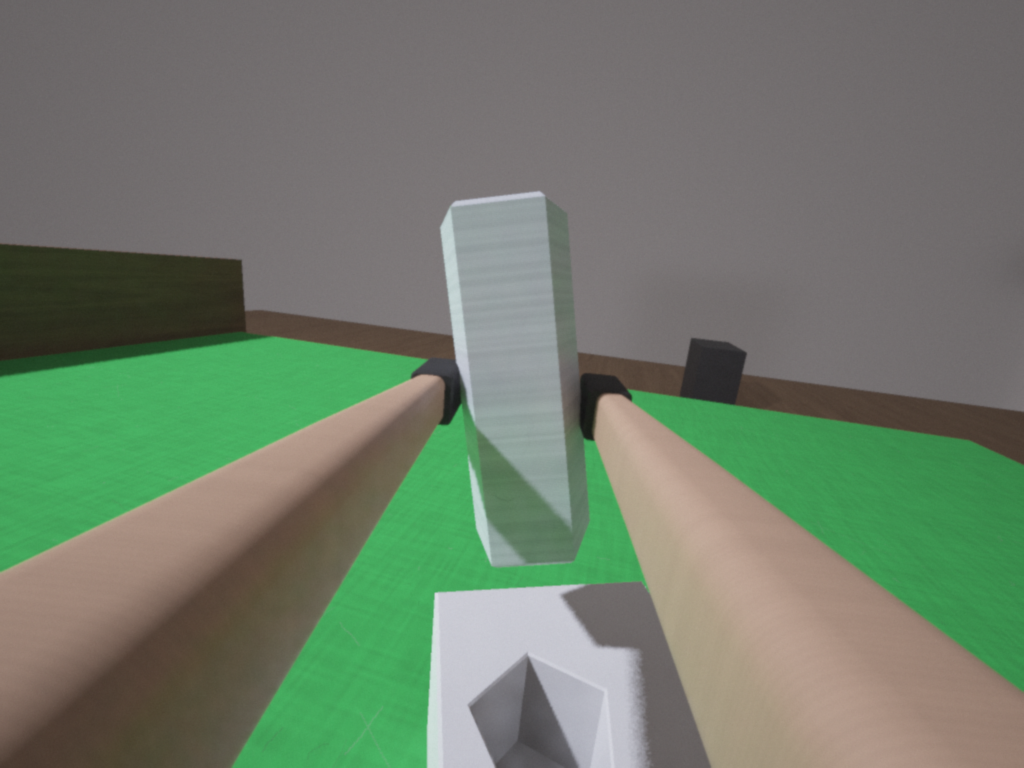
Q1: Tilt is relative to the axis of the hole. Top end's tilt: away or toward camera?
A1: away
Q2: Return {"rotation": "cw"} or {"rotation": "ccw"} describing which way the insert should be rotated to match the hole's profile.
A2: {"rotation": "ccw"}
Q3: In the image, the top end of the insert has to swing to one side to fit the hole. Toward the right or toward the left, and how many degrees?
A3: Toward the right, 12°
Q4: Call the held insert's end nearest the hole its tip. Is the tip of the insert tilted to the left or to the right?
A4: The tip is tilted to the right.
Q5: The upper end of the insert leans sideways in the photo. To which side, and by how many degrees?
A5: Left, 12°
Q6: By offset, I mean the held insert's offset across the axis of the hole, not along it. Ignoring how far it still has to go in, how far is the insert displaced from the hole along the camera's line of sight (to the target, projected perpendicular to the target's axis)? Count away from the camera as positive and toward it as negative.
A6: +24.6 mm
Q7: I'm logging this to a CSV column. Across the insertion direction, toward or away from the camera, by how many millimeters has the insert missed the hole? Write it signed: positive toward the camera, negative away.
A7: -24.6
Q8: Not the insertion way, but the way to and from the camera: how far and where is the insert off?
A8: 24.6 mm too far from the camera
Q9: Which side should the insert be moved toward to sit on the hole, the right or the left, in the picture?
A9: right
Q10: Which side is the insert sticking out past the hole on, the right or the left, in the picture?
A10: left
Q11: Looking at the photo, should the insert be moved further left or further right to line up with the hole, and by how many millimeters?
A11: Further right, 8.1 mm
